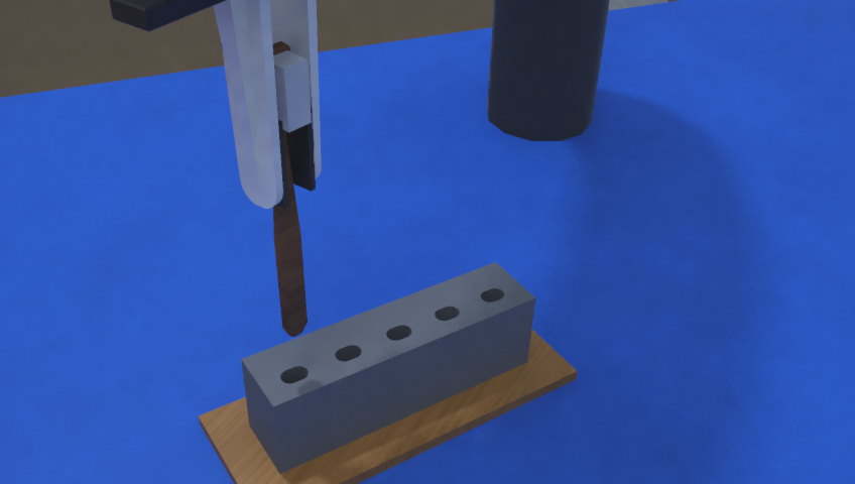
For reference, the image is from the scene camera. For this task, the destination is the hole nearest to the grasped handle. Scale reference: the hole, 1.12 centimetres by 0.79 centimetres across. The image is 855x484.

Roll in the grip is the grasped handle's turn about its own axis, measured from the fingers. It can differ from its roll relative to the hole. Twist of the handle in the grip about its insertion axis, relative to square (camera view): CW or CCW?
CW
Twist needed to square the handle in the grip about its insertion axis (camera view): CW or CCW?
CCW
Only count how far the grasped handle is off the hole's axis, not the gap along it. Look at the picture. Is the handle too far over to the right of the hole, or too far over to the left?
right
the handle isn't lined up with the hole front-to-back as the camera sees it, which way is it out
forward, toward the camera
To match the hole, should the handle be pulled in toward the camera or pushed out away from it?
Pushed out
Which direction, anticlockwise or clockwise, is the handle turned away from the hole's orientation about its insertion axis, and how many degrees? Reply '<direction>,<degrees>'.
anticlockwise,15
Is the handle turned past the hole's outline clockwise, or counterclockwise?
counterclockwise
